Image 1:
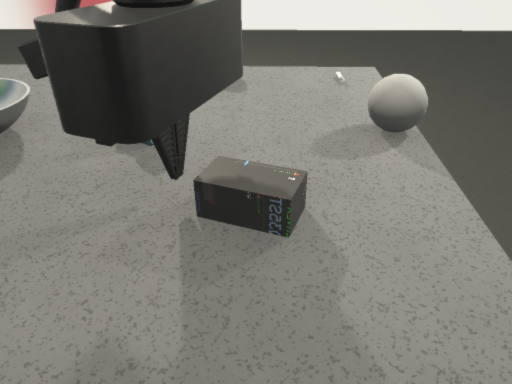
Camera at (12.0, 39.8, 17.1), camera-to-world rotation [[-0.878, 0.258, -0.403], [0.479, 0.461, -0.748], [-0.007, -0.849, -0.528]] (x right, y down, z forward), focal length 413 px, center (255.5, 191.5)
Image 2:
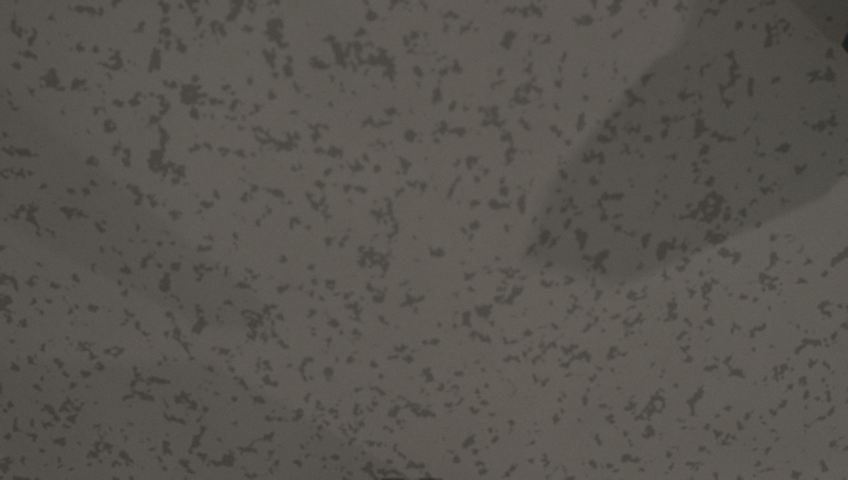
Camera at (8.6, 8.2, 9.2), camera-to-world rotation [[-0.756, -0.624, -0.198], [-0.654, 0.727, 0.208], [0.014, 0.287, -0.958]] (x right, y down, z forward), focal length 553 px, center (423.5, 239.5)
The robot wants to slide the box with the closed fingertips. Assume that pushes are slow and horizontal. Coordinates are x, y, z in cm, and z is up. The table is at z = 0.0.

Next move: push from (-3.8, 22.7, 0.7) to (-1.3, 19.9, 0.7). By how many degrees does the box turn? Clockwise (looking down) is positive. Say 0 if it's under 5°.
0
